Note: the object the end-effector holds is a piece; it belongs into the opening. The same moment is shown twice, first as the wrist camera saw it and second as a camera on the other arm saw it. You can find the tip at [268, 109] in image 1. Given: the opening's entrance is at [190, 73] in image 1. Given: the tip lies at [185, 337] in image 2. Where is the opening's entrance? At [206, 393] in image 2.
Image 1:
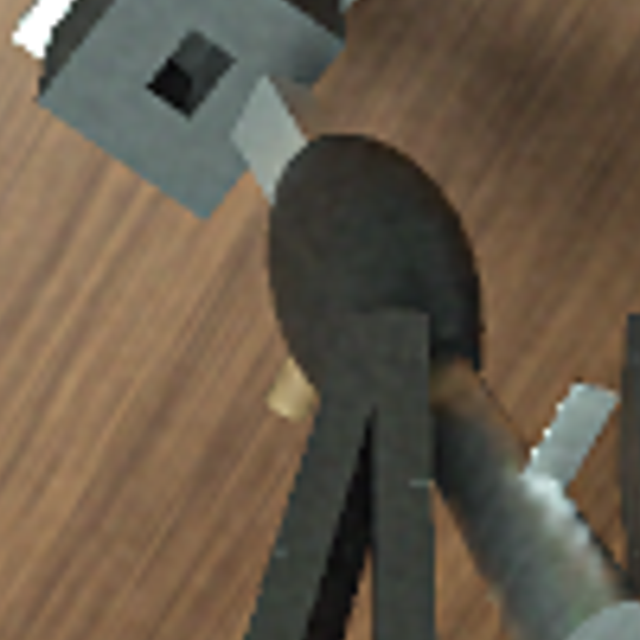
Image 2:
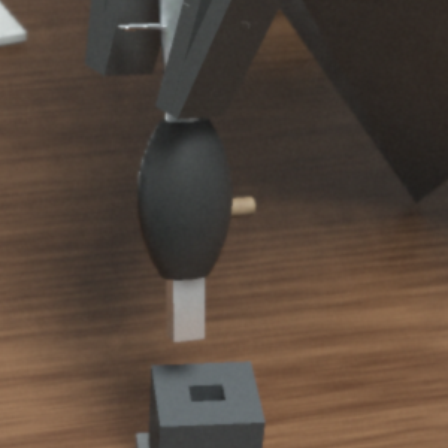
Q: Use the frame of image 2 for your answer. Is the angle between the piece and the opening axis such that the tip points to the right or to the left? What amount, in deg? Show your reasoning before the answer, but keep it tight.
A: Tip at [185, 337]
20 mm back along its center line: [184, 154]
If it were straight, that would be at [195, 179]
The difference has a component of 13.1 px to the left
At about 9.84 px/mm, that's 13.1 / 9.84 = 1.3 mm
Its rear end leans asin(1.3 / 20) = 4° that way, so its tip points to the right
Final answer: Right, 4 degrees

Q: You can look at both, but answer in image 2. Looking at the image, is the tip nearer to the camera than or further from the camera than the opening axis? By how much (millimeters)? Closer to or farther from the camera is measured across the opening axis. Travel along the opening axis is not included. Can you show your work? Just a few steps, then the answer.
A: Image 2: tip at [185, 337], opening at [206, 393]
Image 1: tip at [268, 109], opening at [190, 73]
Let g be the gap along the axis, d the offset away from image 2's camera, and s the offset to the right in image 2
s ≈ -2.7 mm
In image 2 it looks 5.8 mm out along the axis: 0.76 g + 0.65 d + 0.01 s = 5.8
In image 1 it looks 3.7 mm across the axis (right is positive): 0.72 d - 0.69 s = 3.7
Solving: g = 5.5 mm, d = 2.6 mm
Final answer: Further, 2.6 mm

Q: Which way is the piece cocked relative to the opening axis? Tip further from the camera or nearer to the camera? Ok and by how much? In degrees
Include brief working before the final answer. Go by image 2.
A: If it were straight, the piece would be seen about 51° from end-on
It's seen about 72° from end-on
Its rear end leans 72 - 51 = 21° further from the camera, so its tip points nearer to the camera
Final answer: Nearer, 21 degrees

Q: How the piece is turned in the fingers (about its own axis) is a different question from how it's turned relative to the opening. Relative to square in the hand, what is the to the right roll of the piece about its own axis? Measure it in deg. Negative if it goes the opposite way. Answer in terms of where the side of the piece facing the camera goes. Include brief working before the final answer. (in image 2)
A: Across its tip, its midline runs from [170, 339] to [201, 335]
Square in the fingers, that would run from [174, 341] to [197, 333]
So it's rolled about 26° to the left
Final answer: -26

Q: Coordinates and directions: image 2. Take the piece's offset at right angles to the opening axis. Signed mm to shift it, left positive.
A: -2.7 mm

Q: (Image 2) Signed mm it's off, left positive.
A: 2.7 mm
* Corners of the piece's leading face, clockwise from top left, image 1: [263, 70], [307, 83], [274, 147], [230, 134]
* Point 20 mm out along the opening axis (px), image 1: [184, 217]
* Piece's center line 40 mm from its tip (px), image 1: [579, 629]
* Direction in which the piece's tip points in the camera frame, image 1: [-0.29, -0.50, 0.81]
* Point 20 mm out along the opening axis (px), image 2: [218, 241]
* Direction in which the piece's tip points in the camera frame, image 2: [0.01, 0.97, 0.25]
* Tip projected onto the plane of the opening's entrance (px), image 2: [183, 376]
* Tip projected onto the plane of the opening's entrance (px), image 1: [268, 72]
